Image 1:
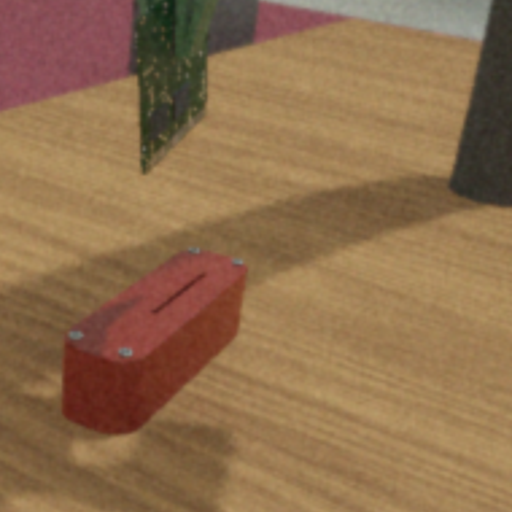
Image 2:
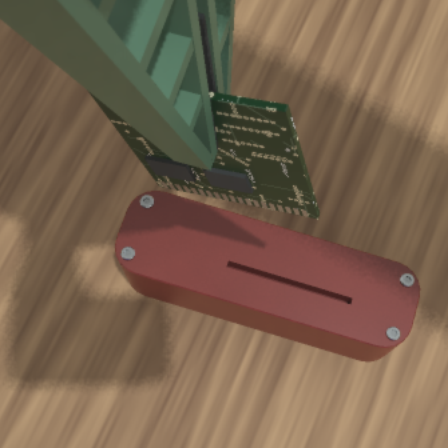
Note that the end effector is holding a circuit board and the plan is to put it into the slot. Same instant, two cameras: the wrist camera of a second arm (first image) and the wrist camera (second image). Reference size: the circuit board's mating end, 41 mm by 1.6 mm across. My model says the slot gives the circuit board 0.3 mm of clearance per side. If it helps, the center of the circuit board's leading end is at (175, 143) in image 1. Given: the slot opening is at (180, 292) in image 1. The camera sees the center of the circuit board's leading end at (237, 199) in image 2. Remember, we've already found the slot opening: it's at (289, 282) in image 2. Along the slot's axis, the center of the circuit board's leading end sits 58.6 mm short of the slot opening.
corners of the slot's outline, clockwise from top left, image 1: (150, 312), (202, 272), (207, 274), (156, 314)
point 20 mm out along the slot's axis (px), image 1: (185, 240)
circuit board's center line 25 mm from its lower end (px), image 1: (174, 67)
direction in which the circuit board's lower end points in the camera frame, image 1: [0.03, 0.70, 0.71]
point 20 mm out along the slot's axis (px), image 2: (295, 264)
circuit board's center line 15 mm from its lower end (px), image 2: (222, 171)
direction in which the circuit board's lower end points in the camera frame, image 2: [0.17, 0.29, 0.94]
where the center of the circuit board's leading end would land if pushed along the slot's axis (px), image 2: (235, 268)
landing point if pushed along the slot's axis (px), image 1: (159, 311)

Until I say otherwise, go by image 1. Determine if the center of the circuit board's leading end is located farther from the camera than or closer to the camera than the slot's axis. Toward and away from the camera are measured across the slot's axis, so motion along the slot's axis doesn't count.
closer

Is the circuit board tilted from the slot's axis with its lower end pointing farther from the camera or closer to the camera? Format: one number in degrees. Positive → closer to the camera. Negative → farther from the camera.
-13

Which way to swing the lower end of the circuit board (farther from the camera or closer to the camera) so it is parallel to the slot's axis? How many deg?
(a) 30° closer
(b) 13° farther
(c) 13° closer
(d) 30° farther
c

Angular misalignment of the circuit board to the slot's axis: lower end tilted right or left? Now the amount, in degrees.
right, 5°

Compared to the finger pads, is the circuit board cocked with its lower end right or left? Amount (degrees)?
left, 1°
